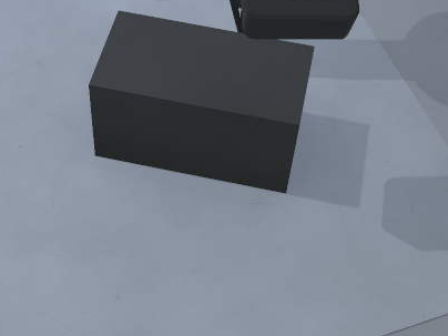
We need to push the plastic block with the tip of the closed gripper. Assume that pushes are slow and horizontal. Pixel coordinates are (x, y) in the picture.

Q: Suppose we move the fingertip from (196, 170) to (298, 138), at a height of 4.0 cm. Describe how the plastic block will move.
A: It slides, and turns counterclockwise by about 10° (seen from above).
